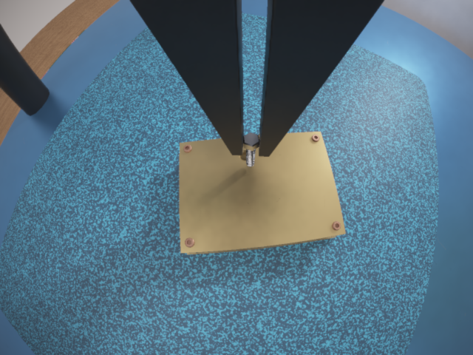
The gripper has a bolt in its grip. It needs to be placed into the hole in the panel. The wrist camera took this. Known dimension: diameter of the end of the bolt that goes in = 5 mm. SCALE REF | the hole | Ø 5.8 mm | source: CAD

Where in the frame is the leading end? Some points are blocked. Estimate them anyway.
(250, 163)
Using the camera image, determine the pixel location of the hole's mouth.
(244, 155)
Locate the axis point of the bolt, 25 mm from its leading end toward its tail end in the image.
(251, 138)
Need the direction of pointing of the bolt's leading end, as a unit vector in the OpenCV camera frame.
[0.04, 0.40, 0.92]
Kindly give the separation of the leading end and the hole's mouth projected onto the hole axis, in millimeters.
4 mm
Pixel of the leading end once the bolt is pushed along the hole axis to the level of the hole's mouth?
(250, 165)
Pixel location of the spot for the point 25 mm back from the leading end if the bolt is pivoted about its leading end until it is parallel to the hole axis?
(252, 140)
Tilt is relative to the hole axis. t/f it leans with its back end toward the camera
false
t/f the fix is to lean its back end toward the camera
true
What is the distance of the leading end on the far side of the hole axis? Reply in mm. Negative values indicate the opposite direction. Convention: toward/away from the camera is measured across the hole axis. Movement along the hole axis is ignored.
-7
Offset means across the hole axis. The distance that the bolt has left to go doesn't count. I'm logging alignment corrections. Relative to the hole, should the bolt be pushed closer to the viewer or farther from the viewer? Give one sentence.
It should be pushed farther from the viewer.
